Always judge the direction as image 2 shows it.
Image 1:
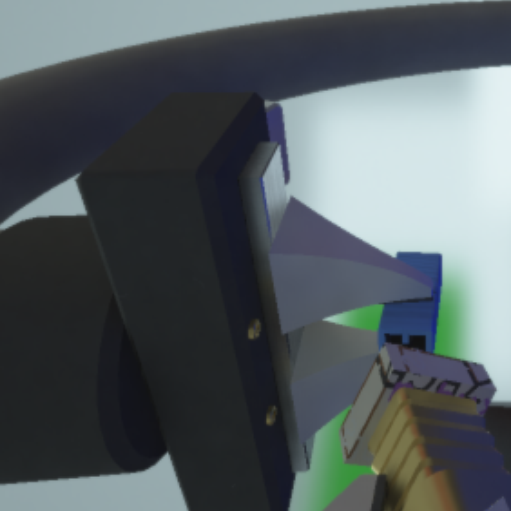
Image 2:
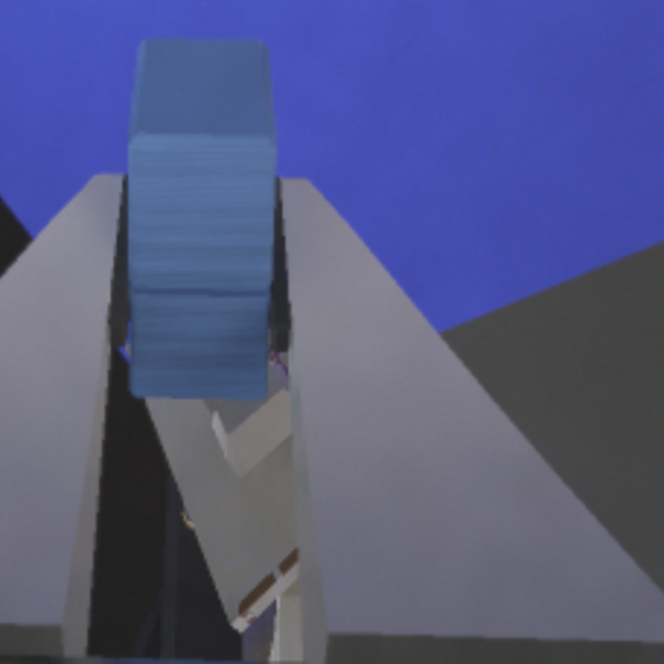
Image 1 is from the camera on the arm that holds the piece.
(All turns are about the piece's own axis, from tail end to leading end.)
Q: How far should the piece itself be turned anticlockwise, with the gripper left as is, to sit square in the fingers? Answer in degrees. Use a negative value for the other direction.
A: -27

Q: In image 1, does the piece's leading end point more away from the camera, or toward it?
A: away
